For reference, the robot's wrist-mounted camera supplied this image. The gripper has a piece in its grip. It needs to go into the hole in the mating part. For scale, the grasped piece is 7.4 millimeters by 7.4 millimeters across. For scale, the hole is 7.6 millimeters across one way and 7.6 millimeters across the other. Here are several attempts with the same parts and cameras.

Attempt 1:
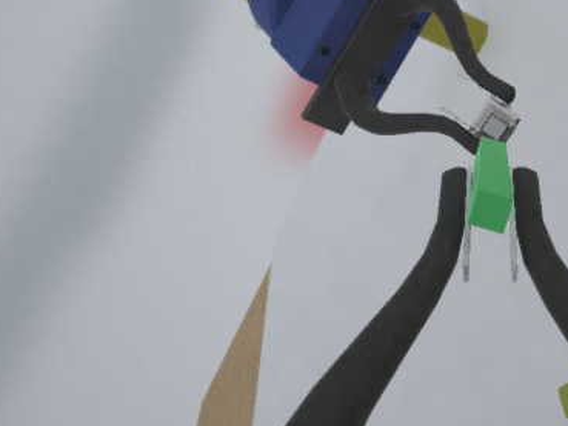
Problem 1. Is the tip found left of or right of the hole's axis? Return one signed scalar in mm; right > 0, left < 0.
-2

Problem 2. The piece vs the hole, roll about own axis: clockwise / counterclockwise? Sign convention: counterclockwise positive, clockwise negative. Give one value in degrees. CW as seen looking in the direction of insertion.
17.6

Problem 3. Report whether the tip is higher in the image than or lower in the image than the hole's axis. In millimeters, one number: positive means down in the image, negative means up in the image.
2
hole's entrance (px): (494, 131)

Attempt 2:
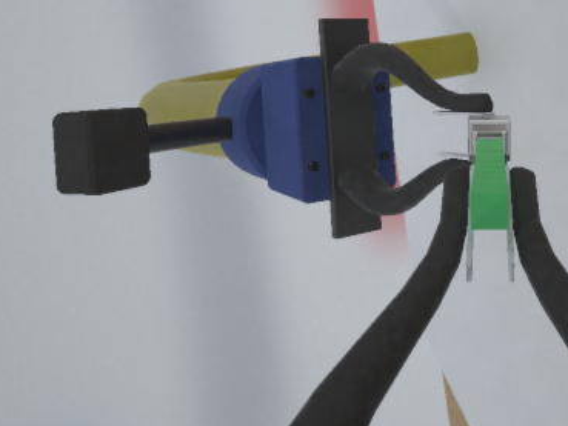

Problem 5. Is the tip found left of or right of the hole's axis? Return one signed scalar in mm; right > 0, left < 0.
0

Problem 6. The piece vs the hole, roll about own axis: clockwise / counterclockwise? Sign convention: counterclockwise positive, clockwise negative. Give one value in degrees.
0.0

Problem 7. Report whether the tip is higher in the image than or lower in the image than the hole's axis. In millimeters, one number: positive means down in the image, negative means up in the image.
0
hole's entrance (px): (489, 149)

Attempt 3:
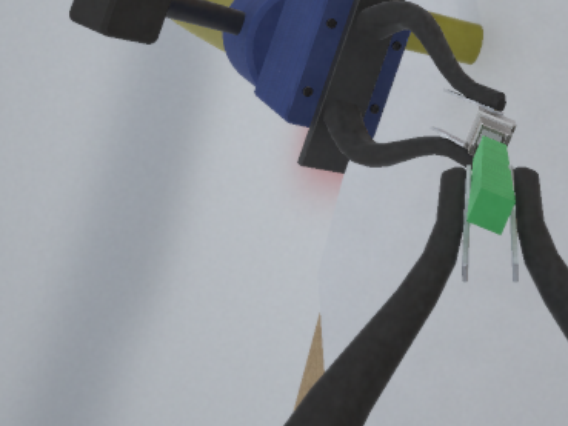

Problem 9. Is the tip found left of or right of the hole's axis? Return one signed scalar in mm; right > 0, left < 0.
0

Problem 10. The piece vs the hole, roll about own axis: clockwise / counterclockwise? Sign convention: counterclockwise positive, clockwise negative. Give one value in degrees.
0.0

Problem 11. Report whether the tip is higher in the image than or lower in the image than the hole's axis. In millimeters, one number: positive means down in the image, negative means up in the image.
0
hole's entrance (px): (489, 144)
